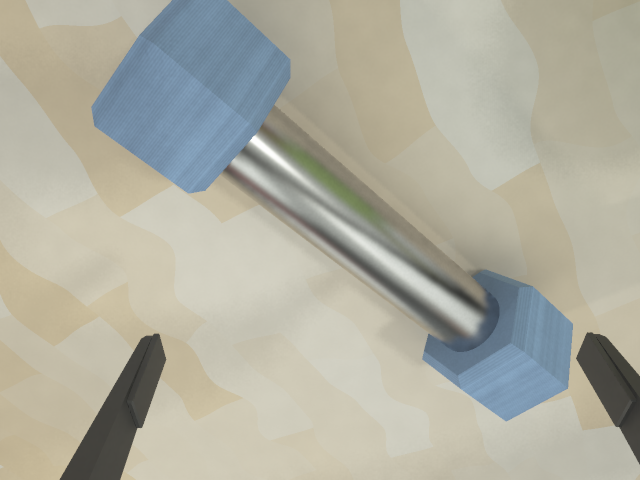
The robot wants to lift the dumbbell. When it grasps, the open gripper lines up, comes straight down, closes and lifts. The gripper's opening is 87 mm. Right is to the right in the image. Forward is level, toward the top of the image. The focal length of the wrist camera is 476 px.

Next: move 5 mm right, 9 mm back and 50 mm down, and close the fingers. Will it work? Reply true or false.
false
